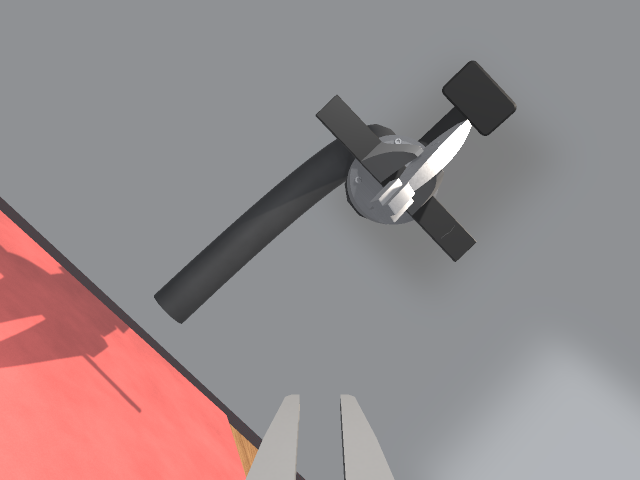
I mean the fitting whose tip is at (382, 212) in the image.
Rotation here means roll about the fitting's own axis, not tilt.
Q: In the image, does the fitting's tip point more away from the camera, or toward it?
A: toward

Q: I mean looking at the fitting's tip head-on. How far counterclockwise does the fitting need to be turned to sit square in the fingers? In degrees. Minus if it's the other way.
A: 14.9

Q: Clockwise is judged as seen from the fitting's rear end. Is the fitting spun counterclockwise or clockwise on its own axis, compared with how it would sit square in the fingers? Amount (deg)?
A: counterclockwise, 14.9 degrees

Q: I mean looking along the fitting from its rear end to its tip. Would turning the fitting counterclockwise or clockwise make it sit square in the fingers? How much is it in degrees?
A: clockwise, 14.9 degrees

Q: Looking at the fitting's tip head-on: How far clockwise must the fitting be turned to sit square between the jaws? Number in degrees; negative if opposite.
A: -14.9
